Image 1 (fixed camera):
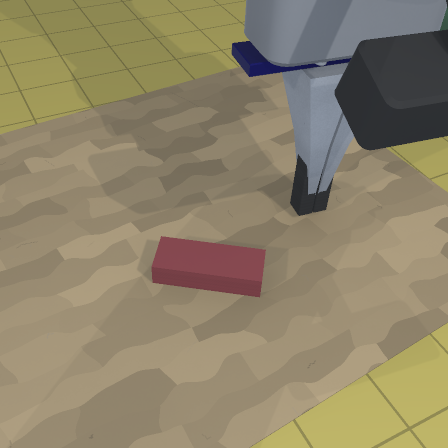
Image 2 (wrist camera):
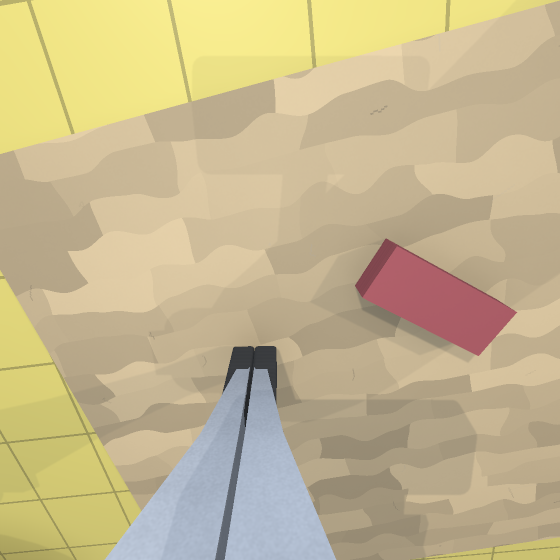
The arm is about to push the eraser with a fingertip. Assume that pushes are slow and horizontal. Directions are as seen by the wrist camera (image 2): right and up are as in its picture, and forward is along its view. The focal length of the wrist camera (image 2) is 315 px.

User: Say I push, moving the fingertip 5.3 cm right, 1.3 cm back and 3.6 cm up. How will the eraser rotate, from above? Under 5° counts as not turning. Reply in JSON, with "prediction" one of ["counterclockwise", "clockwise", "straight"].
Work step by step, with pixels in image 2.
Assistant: The push goes from (255, 358) to (396, 270).
In image 2, it goes mostly right.
The center of mass is at (433, 298).
The push's line passes above the center of mass.
Pushing right, above the center of mass, turns it clockwise.
Answer: {"prediction": "clockwise"}

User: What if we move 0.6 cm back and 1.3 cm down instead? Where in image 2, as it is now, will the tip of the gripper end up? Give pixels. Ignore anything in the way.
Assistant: (254, 395)
